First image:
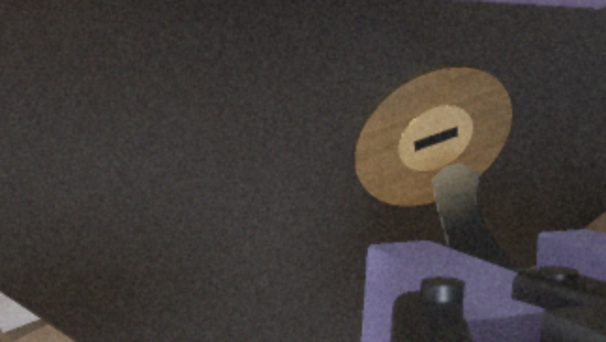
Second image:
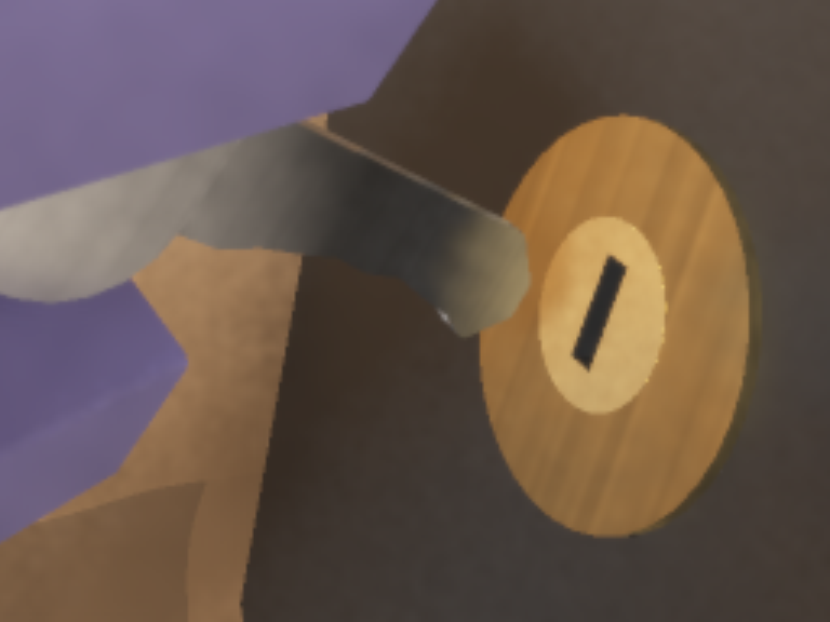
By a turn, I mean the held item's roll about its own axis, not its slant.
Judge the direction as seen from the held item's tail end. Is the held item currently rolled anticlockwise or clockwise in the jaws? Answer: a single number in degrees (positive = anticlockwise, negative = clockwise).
+23

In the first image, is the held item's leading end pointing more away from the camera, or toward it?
away
